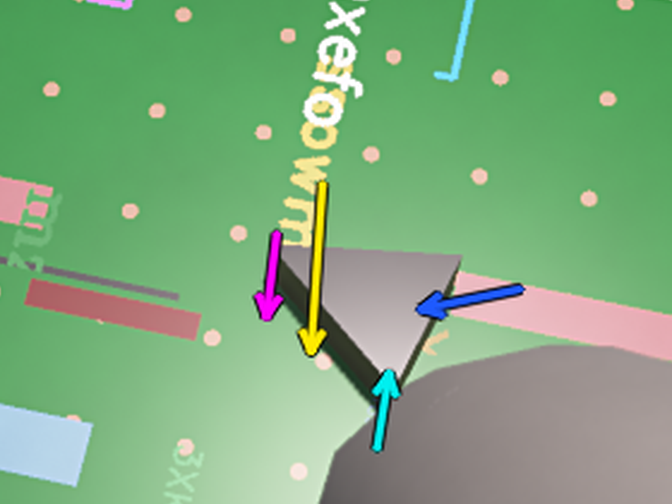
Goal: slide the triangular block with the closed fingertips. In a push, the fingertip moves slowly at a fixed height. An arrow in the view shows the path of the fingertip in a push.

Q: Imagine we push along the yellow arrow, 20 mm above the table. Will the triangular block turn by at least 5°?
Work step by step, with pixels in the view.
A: The push goes from (322, 184) to (311, 351).
In the view, it goes mostly down.
The center of mass is at (373, 311).
The push's line passes left of the center of mass.
Pushing down, left of the center of mass, turns it counterclockwise.
Answer: Yes
